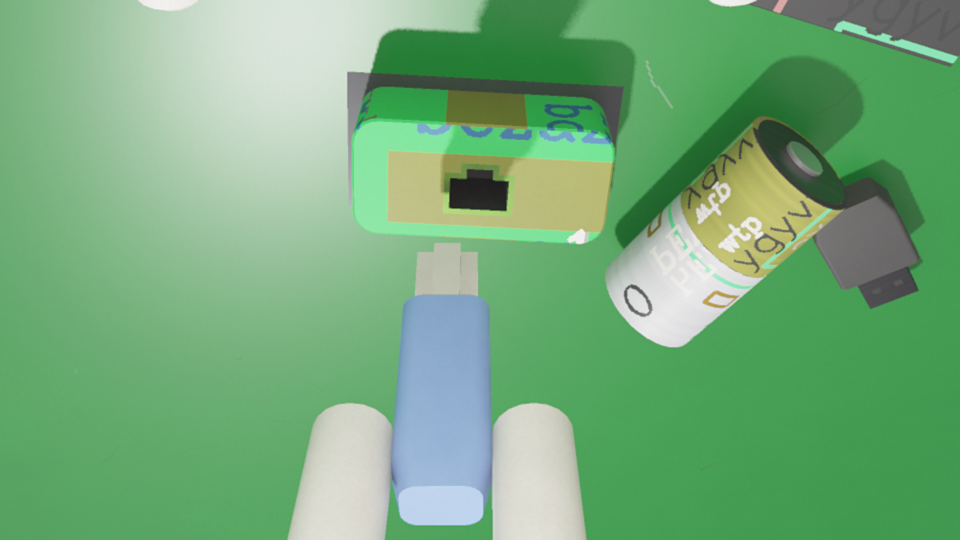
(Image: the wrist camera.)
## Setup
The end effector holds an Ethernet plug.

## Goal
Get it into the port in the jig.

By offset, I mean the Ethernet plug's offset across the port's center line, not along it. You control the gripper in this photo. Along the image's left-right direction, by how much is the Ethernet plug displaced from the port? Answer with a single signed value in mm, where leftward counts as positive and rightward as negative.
+5.7 mm

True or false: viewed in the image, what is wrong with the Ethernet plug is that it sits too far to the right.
False

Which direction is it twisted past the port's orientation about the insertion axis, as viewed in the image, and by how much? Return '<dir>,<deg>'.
counterclockwise,3.3

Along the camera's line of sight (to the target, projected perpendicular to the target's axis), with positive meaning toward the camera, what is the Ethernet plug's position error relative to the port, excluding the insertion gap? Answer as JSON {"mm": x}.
{"mm": -8.3}

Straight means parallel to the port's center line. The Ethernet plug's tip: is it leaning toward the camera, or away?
toward

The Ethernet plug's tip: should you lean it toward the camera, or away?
away

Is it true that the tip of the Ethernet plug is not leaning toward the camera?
No
